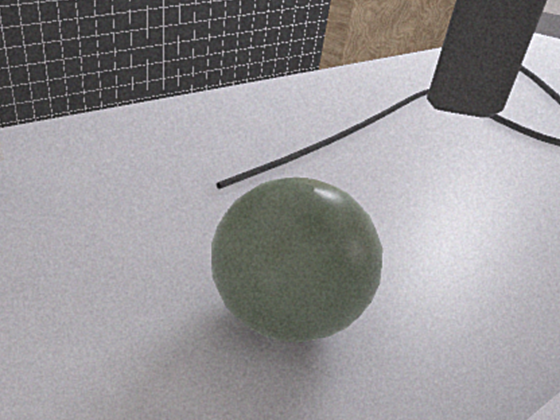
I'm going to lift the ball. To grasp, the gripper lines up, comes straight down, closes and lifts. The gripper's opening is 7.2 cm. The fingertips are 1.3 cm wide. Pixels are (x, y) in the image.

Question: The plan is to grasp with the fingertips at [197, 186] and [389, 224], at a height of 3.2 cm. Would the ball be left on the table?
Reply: Yes.
